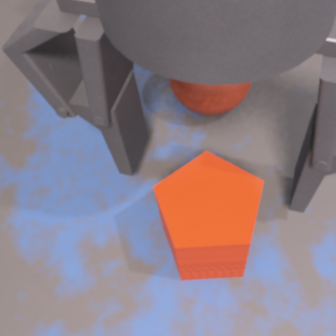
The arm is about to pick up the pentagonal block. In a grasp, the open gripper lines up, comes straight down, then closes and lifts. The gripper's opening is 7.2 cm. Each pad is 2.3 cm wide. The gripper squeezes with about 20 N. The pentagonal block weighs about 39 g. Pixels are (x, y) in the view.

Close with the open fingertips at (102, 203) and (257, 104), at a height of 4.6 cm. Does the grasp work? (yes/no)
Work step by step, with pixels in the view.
Way in: clear.
Between the pads: nothing. They close 1.0 cm short of it.
Answer: no
